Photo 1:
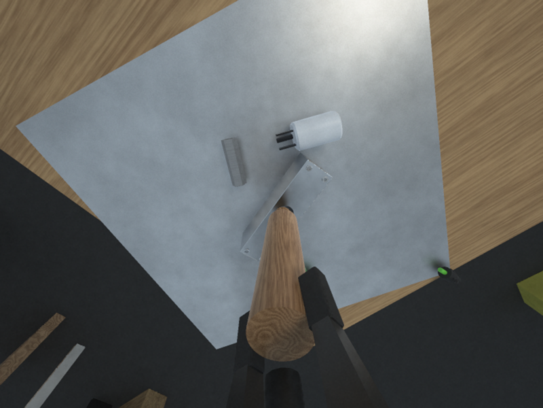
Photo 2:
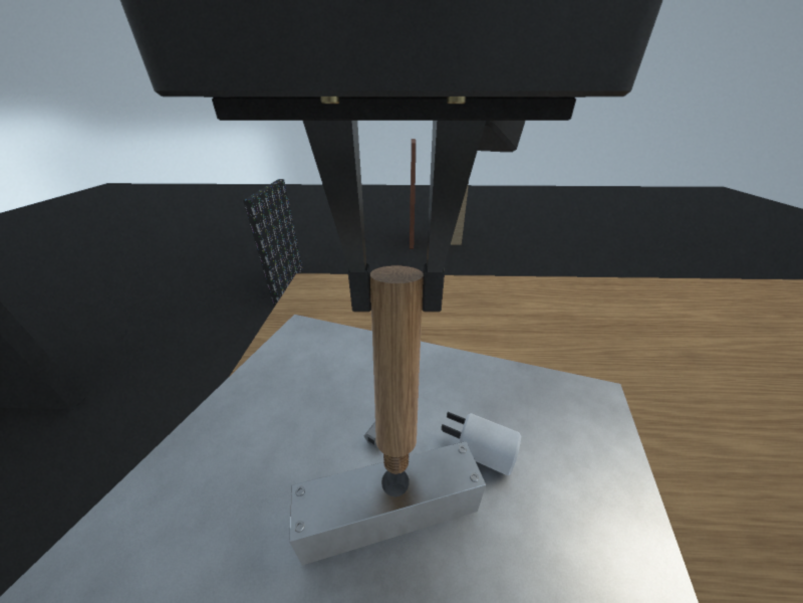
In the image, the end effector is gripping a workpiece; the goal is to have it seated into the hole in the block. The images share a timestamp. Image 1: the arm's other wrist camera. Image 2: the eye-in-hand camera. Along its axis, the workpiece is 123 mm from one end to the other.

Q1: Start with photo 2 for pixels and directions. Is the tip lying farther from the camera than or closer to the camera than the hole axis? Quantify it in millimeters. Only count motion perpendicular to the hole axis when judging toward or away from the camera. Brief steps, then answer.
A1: Photo 2: tip at (396,462), hole at (395,481)
Photo 1: tip at (282,214), hole at (284,213)
Let g be the gap along the axis, d the offset away from photo 2's camera, and s the offset to the right in photo 2
s ≈ 0.8 mm
In photo 2 it looks 10.1 mm out along the axis: 0.43 g + 0.9 d = 10.1
In photo 1 it looks 0.4 mm out along the axis: 0.46 g - 0.77 d - 0.45 s = 0.4
Solving: g = 11.4 mm, d = 5.8 mm
=> farther, 5.8 mm

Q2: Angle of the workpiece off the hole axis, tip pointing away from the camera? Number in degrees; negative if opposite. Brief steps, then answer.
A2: If it were straight, the workpiece would be seen about 28° from end-on
It's seen about 37° from end-on
Its back end leans 37 - 28 = 9° farther from the camera, so its tip points closer to the camera
=> -9
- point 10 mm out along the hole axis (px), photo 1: (286,218)
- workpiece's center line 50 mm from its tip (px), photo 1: (282,239)
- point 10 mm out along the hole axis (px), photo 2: (395,473)
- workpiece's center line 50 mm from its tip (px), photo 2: (396,400)
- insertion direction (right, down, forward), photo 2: [0.00, 0.83, 0.56]
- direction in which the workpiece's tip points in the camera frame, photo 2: [-0.01, 0.91, 0.42]
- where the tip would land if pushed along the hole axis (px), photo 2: (396,472)
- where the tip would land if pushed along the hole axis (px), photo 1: (281,209)

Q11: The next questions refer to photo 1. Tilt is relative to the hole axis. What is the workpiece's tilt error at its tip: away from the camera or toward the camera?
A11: The tip is off by 9° away from the camera.

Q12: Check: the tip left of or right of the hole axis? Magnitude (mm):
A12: left, 2.3 mm
